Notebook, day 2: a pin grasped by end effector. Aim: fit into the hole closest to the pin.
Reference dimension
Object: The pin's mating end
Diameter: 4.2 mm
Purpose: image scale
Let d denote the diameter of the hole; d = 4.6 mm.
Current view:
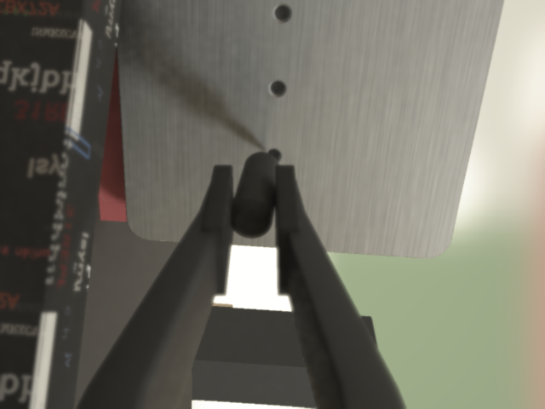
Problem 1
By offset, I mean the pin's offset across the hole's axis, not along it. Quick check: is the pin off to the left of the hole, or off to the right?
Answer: It's off to the left.

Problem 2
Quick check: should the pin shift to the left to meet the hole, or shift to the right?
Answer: It should shift to the right.

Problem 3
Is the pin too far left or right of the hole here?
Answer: left

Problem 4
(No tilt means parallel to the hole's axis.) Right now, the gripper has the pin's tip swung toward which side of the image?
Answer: Right

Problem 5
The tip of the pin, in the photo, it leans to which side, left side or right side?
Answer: right

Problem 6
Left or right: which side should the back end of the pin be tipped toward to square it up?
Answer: Right

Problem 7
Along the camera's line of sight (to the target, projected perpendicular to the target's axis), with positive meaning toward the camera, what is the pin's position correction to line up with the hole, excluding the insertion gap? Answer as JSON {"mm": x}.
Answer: {"mm": -2}
